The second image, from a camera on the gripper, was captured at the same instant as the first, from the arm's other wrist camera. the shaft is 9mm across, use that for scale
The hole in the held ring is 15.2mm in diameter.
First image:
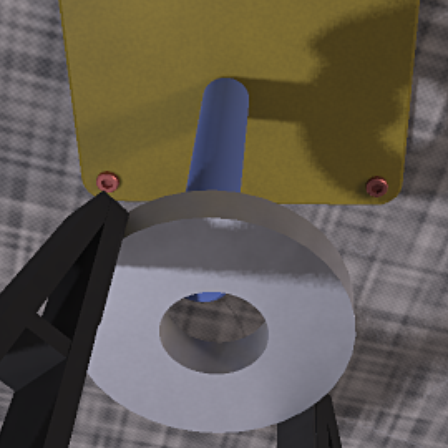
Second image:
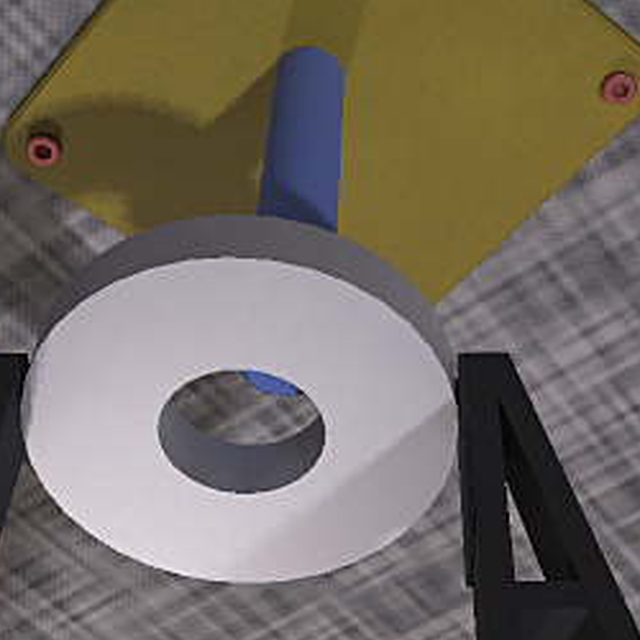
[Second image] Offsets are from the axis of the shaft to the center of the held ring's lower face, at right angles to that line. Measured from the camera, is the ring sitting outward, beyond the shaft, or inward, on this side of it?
Outward
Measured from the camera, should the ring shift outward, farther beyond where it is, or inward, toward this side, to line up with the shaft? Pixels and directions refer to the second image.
Inward
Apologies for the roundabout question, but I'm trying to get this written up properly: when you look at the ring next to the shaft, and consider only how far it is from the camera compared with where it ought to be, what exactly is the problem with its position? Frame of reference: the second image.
It's too far from the camera
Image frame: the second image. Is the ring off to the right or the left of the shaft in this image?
The left
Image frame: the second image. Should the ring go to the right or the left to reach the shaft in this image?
The right
